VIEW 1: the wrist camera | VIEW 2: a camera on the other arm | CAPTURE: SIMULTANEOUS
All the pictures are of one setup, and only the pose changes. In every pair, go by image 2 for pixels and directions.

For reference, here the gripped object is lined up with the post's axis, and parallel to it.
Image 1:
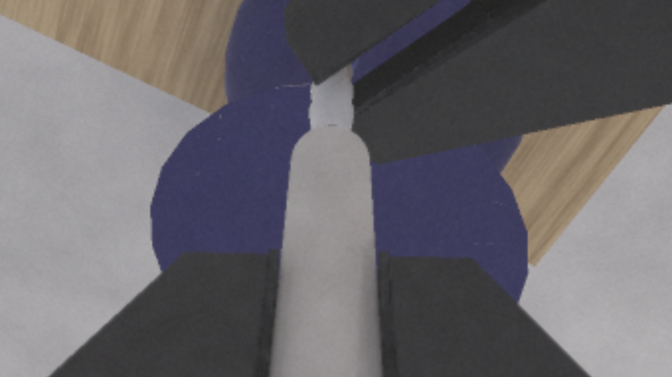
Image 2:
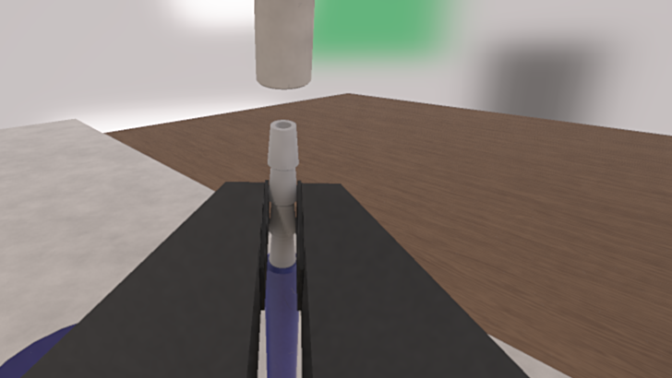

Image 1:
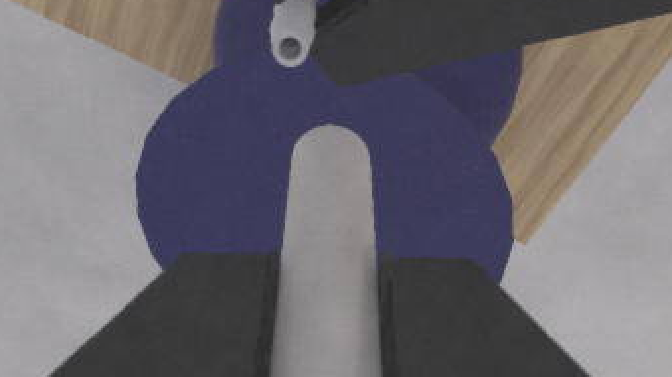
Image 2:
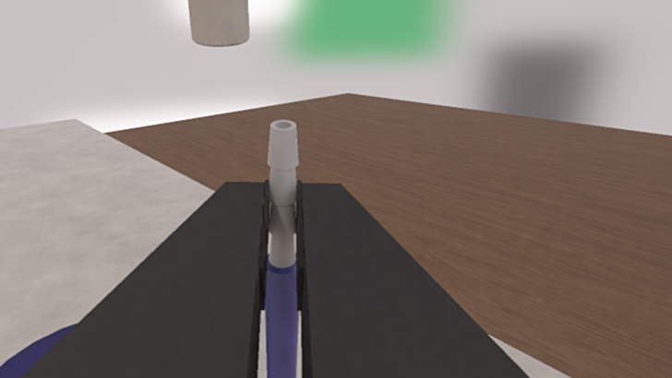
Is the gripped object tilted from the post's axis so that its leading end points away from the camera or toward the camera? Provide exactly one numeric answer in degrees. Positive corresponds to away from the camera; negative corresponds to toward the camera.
0.0
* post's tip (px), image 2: (283, 125)

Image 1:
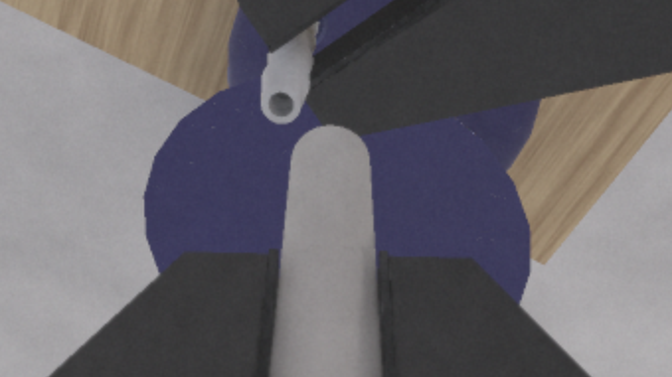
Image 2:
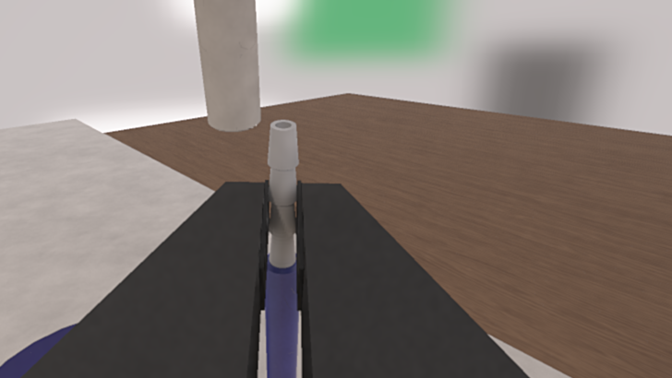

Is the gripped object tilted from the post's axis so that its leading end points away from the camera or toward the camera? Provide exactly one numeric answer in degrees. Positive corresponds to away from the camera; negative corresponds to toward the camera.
1.2
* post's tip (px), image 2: (283, 125)

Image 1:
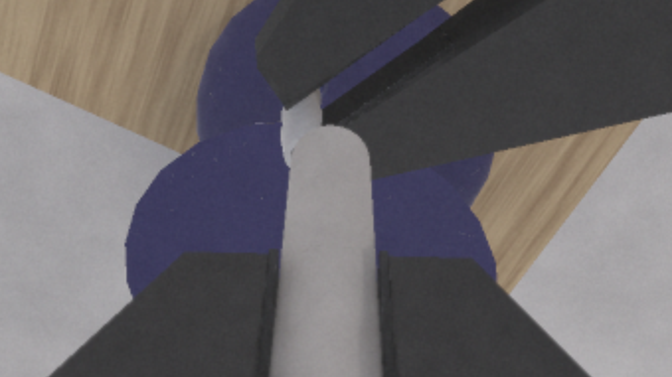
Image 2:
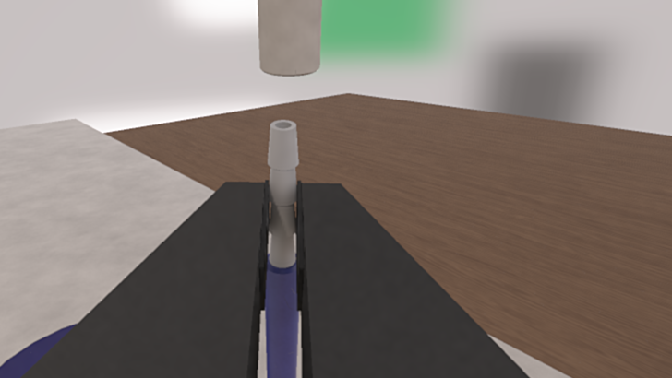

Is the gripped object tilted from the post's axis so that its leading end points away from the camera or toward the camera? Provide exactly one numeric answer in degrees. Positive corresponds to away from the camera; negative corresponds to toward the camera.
-3.0
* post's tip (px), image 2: (283, 125)

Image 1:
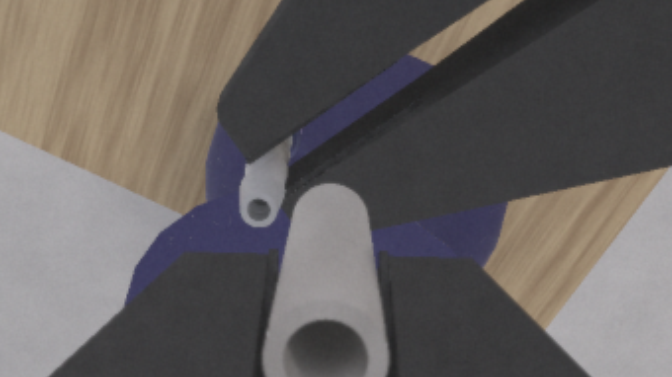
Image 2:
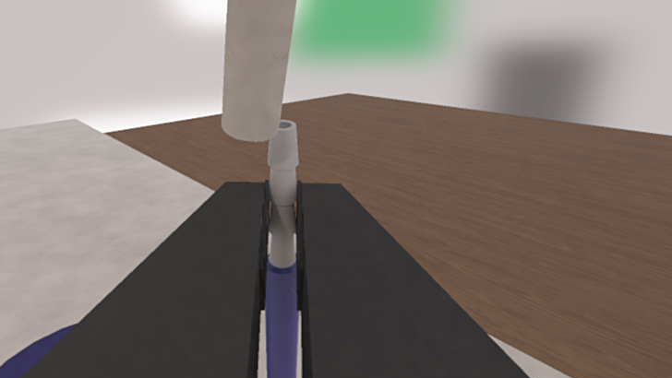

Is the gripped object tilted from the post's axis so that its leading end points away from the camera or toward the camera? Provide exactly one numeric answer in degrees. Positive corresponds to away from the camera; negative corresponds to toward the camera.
5.2
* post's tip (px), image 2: (283, 125)
